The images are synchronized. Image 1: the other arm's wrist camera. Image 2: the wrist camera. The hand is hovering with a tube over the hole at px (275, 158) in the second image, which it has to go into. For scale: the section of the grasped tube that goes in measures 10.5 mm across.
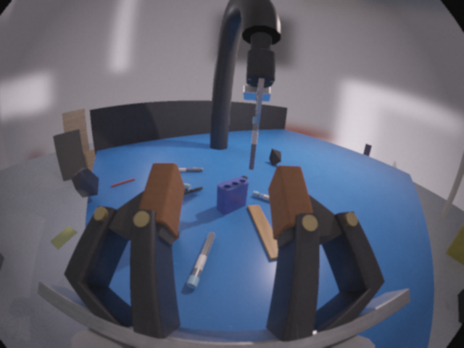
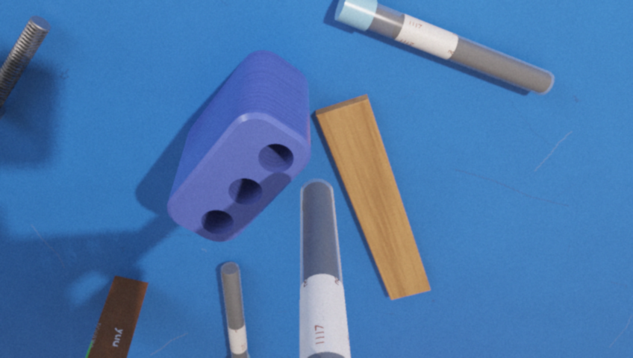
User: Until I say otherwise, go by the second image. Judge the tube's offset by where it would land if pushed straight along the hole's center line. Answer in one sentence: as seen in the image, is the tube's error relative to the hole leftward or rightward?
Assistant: Its error is rightward.

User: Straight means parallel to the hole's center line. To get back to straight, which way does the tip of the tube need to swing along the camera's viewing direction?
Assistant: Toward the camera

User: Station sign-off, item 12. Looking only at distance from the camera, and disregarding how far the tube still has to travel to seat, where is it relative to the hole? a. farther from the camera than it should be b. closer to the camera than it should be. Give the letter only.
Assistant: b
